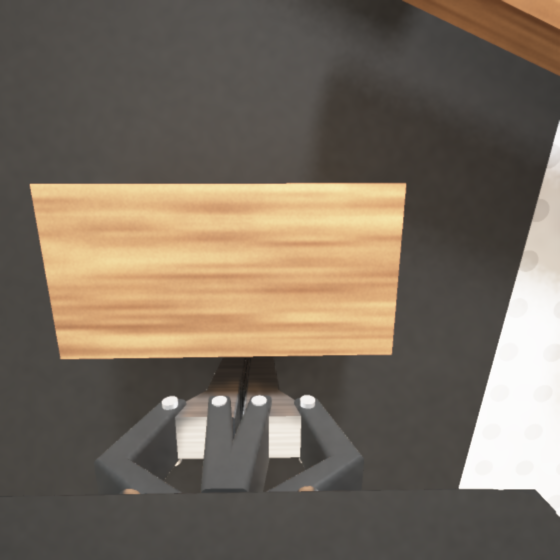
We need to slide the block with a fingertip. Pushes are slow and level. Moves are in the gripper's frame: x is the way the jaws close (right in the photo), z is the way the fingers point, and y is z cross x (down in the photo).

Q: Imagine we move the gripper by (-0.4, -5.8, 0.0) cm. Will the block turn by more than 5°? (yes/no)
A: no

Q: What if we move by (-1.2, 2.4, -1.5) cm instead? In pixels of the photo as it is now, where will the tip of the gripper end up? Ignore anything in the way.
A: (215, 447)
